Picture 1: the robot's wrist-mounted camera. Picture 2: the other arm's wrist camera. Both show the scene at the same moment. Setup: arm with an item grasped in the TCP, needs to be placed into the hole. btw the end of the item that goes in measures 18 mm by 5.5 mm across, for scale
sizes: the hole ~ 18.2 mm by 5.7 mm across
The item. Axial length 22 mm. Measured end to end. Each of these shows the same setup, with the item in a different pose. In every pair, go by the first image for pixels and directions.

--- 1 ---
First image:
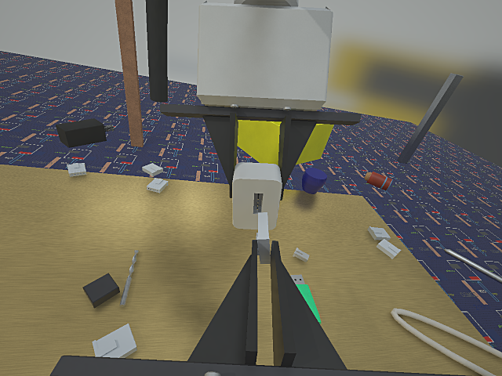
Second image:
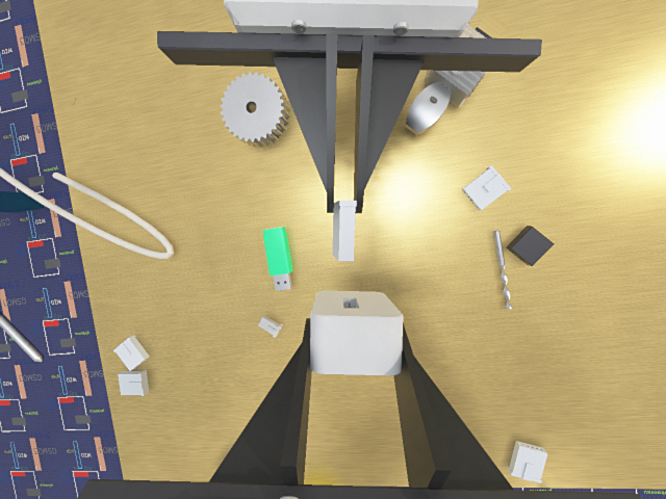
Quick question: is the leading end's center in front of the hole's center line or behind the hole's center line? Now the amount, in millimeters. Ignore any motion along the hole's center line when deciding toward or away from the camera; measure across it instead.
Behind, 0.7 mm
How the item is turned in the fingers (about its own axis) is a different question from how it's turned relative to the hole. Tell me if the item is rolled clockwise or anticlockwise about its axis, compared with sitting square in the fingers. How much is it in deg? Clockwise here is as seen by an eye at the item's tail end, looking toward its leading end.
Anticlockwise, 8 degrees
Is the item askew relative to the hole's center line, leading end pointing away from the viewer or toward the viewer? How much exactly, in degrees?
Away, 2 degrees
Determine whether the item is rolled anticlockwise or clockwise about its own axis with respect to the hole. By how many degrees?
Anticlockwise, 8 degrees
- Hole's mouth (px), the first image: (257, 204)
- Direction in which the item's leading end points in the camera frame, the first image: [0.03, -0.56, 0.83]

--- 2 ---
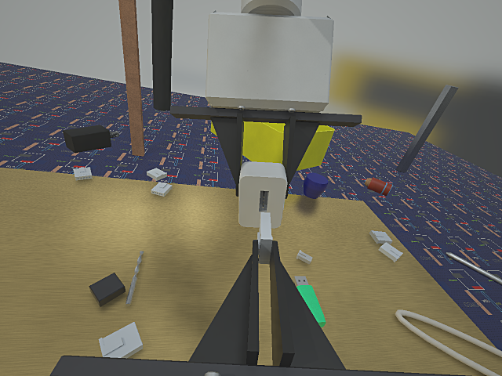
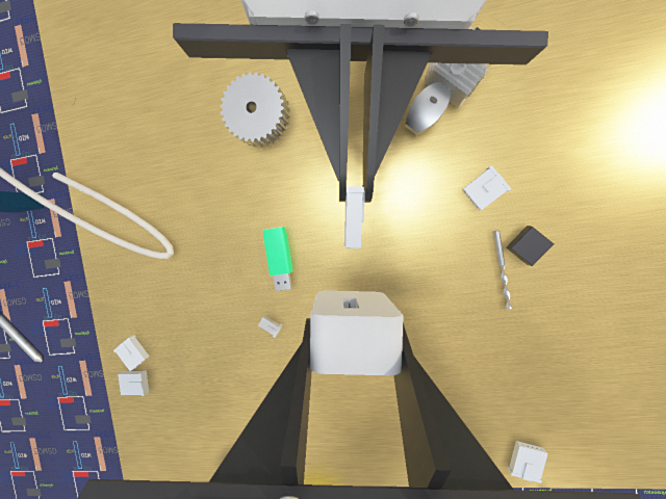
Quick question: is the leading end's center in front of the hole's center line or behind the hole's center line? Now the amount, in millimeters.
0.0 mm
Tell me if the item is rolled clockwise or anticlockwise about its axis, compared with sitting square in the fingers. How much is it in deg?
0 degrees
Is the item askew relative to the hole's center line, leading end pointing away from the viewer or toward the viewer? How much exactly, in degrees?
0 degrees
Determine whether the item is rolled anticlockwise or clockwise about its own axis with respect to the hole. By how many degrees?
0 degrees
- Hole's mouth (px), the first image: (263, 201)
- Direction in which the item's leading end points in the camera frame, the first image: [0.03, -0.56, 0.83]

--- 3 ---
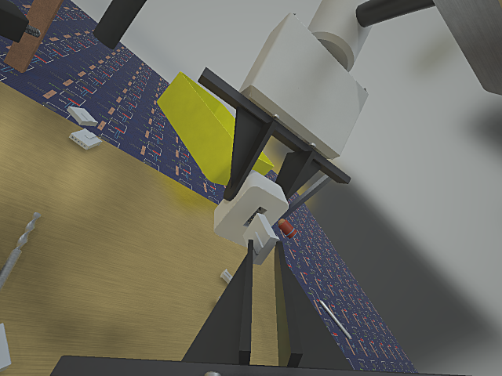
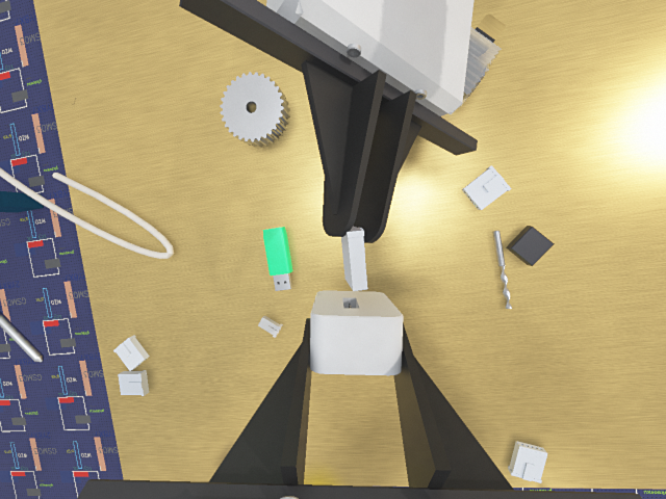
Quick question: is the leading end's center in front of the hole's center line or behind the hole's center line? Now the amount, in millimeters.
In front, 1.0 mm
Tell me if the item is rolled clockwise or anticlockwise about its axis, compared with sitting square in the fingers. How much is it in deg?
Clockwise, 27 degrees
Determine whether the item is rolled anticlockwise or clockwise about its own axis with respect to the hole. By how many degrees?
Anticlockwise, 7 degrees
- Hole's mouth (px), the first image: (254, 217)
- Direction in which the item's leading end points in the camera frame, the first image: [-0.28, -0.51, 0.81]
